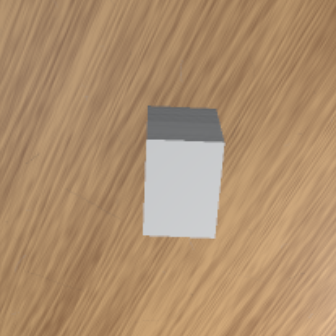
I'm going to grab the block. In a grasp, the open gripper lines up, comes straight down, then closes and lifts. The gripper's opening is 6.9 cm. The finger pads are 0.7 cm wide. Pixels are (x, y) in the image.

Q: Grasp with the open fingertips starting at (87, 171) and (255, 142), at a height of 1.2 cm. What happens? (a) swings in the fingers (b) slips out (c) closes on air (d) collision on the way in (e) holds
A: e
